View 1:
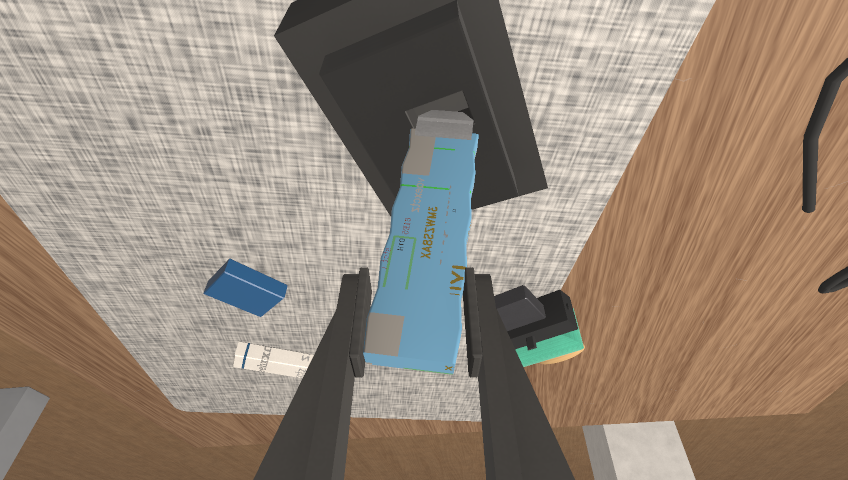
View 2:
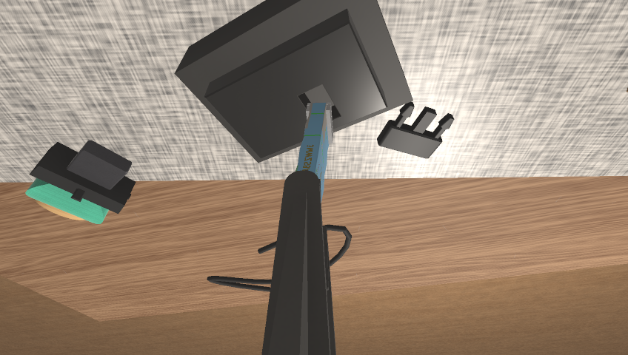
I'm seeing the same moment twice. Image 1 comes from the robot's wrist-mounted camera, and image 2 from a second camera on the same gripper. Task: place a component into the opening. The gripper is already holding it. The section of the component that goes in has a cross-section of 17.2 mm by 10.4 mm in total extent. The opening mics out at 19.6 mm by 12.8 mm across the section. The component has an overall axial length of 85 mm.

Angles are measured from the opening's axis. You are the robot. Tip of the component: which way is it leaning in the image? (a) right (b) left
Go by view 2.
a

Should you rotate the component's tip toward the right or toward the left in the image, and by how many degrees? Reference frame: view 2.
Toward the left, 6°

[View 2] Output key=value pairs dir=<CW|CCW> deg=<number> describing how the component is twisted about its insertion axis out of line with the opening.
dir=CW deg=22

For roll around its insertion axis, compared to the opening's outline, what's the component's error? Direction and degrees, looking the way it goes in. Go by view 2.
Clockwise 22°

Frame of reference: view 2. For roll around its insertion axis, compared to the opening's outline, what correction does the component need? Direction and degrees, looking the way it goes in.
Counterclockwise 22°

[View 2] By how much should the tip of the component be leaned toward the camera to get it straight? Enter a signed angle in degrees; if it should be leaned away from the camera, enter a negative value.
7°

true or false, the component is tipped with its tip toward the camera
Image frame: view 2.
false

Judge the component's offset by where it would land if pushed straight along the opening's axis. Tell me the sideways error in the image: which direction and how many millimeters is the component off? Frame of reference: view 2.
Right, 1.0 mm

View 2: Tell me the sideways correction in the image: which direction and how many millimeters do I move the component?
Left, 1.0 mm

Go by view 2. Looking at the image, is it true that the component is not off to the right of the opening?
No

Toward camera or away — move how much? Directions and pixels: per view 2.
2.0 mm toward the camera.
